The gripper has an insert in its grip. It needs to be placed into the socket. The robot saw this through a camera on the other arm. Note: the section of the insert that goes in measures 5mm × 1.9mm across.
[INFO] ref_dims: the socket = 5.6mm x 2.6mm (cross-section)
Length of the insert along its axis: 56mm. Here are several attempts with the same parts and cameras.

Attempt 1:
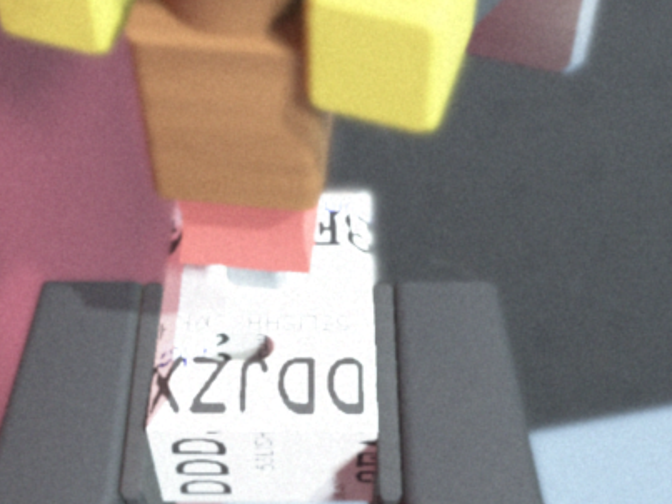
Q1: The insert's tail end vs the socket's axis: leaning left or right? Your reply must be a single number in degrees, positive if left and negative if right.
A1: 0.0
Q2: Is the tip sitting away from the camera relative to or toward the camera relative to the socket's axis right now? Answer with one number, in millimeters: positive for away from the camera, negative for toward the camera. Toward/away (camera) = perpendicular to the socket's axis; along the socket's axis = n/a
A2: -0.3

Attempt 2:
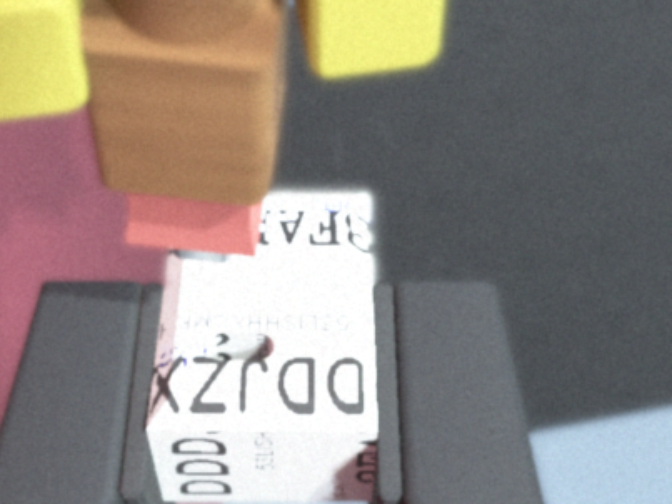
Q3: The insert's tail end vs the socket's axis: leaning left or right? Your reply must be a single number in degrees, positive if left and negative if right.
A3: -2.1
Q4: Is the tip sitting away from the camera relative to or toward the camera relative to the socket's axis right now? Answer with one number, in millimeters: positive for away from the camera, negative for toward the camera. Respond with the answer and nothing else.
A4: 2.2

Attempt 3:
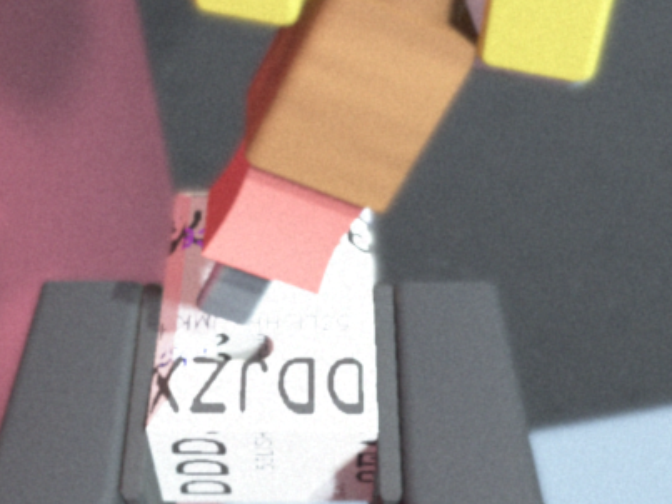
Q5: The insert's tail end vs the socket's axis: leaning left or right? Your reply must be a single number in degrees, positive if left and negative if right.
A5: -27.9
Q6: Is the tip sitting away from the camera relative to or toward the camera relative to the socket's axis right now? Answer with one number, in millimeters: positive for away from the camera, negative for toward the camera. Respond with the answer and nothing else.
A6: -1.0

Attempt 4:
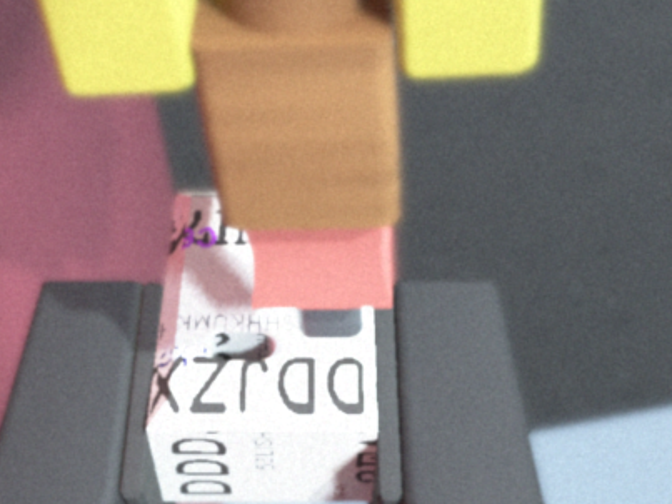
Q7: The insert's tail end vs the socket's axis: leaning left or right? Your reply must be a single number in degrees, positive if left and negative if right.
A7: 3.9
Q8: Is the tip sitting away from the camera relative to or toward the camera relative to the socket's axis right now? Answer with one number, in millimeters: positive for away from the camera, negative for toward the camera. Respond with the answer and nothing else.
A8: -5.5

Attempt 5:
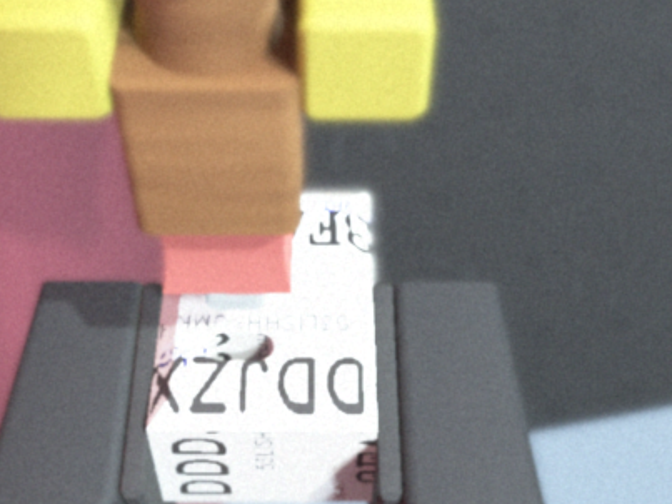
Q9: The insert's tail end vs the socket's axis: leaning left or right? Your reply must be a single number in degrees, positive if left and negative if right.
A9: 0.0
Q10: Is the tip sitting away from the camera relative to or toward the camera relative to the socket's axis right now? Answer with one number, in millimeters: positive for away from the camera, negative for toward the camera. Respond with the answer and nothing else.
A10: 0.0

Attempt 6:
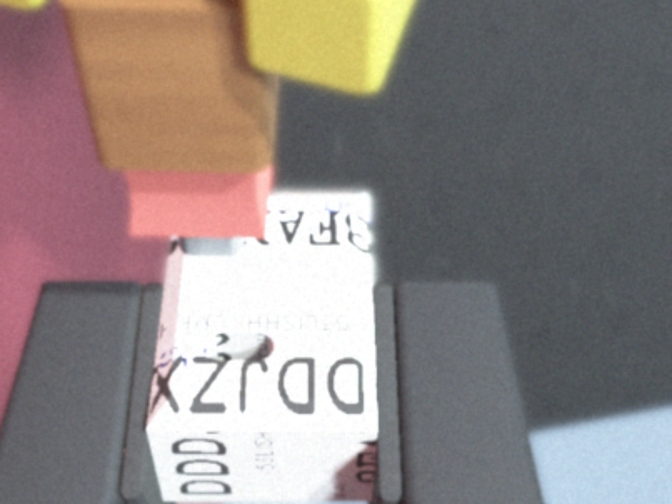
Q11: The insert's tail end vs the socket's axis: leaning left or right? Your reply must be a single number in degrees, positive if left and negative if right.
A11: 0.3
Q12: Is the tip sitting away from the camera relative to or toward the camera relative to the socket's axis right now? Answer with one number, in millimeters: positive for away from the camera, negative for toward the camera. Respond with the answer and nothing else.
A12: 0.9

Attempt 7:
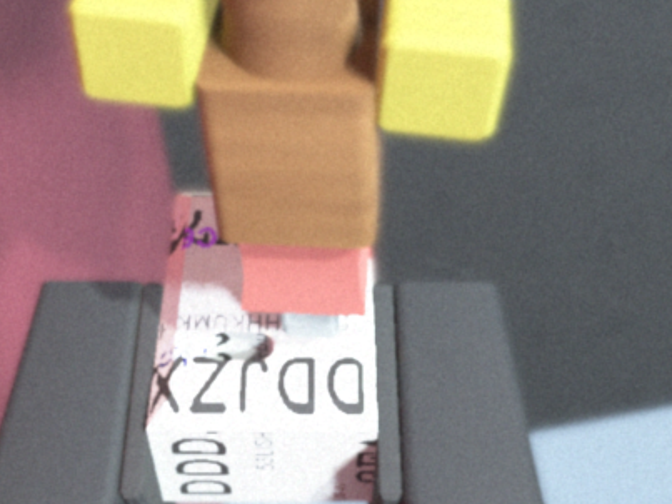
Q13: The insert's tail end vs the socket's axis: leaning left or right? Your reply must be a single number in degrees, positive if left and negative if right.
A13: 1.7
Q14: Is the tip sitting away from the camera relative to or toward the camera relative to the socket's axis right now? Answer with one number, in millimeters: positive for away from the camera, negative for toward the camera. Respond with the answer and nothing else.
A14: -1.2

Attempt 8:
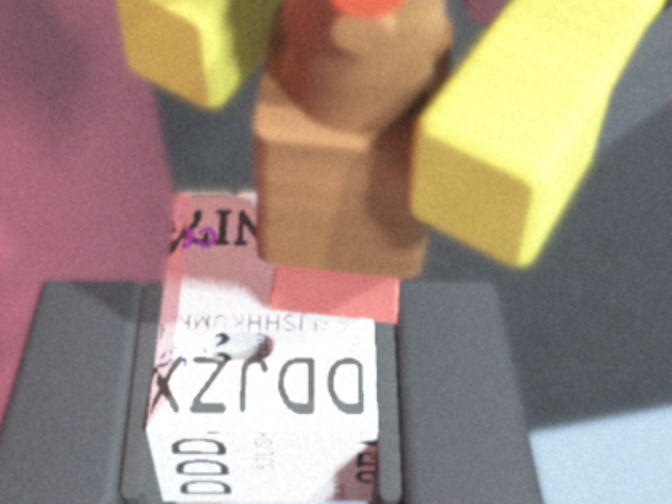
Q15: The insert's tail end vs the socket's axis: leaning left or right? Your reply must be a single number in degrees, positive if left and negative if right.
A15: -1.9
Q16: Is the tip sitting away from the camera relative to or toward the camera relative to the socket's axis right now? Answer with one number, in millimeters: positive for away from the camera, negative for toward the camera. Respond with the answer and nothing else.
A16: -0.9
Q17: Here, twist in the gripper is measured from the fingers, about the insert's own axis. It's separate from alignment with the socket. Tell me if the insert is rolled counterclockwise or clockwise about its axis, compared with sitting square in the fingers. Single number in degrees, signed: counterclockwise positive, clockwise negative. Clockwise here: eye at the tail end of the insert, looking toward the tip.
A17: 27.4
